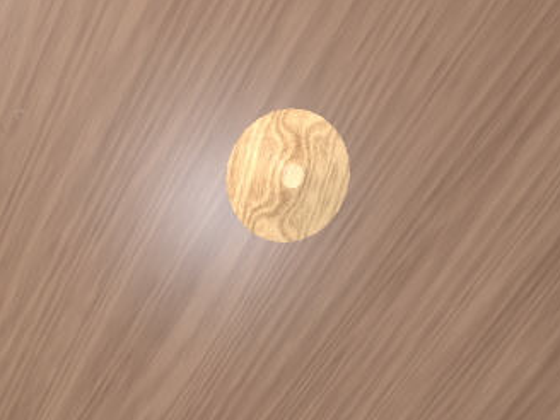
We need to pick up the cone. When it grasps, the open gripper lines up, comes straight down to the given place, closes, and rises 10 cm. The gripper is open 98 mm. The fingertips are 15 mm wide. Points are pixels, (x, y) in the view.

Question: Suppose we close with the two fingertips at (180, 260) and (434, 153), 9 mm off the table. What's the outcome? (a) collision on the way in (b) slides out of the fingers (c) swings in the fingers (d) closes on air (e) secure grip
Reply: b
